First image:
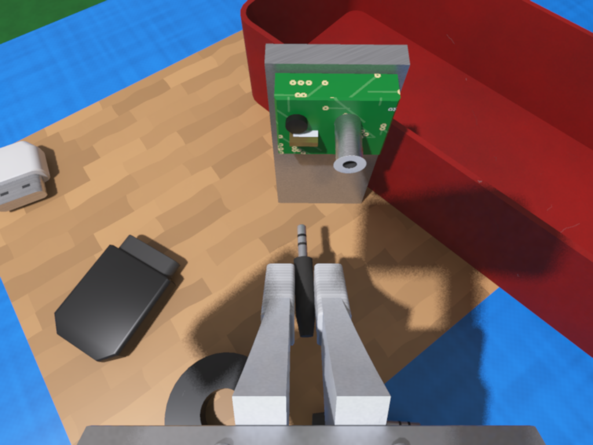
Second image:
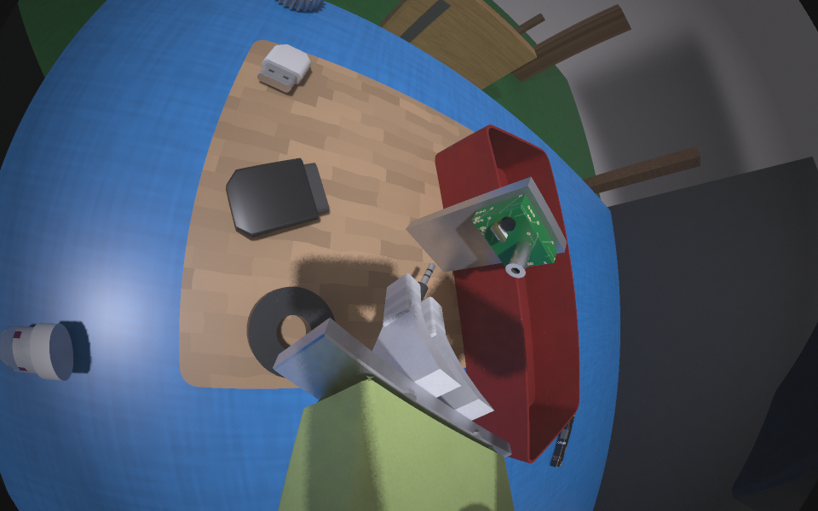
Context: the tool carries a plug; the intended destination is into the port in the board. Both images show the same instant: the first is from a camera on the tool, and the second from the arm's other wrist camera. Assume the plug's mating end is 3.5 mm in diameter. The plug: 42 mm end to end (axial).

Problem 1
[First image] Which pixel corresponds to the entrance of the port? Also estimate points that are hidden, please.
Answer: x=349, y=164
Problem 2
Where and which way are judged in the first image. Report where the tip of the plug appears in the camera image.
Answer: x=301, y=225
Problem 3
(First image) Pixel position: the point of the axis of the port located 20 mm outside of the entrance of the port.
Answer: x=353, y=228
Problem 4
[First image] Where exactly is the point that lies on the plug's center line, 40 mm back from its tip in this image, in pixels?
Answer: x=306, y=331
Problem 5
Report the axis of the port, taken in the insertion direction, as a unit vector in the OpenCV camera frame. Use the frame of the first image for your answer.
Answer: [0.01, -0.92, 0.40]
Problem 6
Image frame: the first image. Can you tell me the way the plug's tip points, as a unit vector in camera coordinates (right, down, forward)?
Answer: [-0.04, -0.90, 0.44]
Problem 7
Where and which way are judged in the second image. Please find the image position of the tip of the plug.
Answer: x=432, y=264
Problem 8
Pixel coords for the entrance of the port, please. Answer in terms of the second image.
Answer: x=515, y=270
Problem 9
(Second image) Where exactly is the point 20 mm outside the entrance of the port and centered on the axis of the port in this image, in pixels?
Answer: x=501, y=307
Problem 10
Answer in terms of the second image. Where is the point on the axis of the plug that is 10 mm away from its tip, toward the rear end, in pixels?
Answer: x=425, y=279
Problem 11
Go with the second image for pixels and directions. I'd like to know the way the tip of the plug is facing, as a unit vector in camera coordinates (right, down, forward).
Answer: [0.43, -0.73, 0.53]
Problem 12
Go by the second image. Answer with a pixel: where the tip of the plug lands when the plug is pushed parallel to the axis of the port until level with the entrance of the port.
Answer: x=433, y=262
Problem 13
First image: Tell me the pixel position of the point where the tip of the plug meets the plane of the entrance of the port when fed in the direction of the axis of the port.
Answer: x=301, y=222
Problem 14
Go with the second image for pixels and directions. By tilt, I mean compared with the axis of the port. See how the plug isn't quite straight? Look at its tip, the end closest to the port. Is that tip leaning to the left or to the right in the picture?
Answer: Left
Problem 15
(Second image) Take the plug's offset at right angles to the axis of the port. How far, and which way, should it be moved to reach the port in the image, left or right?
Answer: 36.6 mm right
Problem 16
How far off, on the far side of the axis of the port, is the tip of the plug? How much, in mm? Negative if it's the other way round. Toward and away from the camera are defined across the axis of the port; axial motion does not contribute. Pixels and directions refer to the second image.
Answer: 24.7
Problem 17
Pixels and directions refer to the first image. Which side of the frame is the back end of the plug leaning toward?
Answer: Right
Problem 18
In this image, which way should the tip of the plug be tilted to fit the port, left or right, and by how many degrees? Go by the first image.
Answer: Right, 3 degrees
